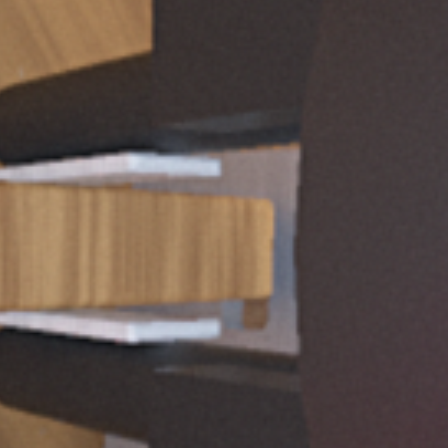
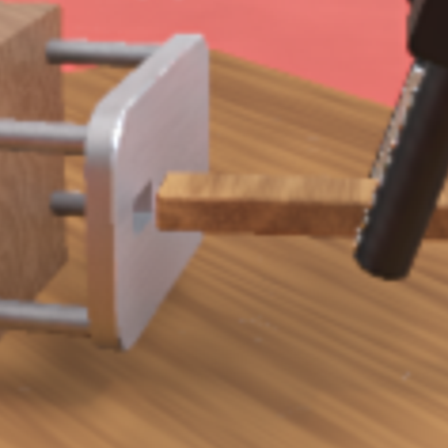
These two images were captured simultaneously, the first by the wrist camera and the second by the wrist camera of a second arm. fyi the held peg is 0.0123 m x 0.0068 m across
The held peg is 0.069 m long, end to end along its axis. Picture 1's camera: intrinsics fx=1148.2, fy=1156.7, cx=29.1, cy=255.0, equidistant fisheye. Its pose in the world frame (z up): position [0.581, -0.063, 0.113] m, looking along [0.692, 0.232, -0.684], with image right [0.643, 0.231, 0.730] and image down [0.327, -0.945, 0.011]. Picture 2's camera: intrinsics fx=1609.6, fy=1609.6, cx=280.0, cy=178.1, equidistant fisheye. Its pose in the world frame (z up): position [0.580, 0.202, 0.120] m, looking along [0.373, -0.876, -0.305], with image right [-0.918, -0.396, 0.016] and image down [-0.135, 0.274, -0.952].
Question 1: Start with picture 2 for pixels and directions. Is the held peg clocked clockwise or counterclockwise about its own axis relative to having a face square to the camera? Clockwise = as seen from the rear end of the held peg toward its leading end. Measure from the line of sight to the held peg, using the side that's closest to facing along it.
Counterclockwise

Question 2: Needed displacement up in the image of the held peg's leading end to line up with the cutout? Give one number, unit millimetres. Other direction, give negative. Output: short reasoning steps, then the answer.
Leading end at [160, 201], cutout at [143, 208]
Gap along the axis ≈ 4.1 mm
Pushed straight in, it lands at [137, 199]
Its miss has a component of 8.9 px up in the image
Scale that way ≈ 5.95 px/mm
Offset = 8.9 / 5.95 = 1.5 mm
Answer: -1.5

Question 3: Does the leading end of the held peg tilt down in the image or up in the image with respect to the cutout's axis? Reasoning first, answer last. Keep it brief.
Leading end at [160, 201]
30 mm back along its center line: [341, 207]
If it were straight, that would be at [339, 214]
The difference has a component of 7.2 px up in the image
At about 6.11 px/mm, that's 7.2 / 6.11 = 1.2 mm
Its rear end leans asin(1.2 / 30) = 2° that way, so its leading end points down in the image
Answer: Down

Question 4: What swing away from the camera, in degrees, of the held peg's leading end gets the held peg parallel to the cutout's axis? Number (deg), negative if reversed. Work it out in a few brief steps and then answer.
If it were straight, the held peg would be seen about 76° from end-on
It's seen about 82° from end-on
Its rear end leans 82 - 76 = 6° farther from the camera, so its leading end points closer to the camera
Answer: 6

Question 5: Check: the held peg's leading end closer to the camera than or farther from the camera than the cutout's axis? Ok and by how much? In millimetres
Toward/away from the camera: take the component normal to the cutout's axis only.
Closer, 4.6 mm

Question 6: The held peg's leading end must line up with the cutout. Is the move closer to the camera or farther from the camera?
Farther
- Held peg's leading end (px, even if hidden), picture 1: [251, 248]
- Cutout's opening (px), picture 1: [247, 281]
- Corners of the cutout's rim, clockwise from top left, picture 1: [227, 232], [273, 232], [267, 331], [221, 328]
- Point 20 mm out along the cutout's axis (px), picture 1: [156, 266]
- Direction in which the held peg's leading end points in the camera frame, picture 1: [0.68, 0.00, 0.73]
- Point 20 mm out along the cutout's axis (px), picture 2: [259, 217]
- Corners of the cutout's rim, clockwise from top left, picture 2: [152, 177], [152, 216], [133, 241], [133, 200]
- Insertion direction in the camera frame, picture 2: [-0.98, -0.07, 0.16]
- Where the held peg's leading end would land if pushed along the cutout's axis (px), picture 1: [268, 251]
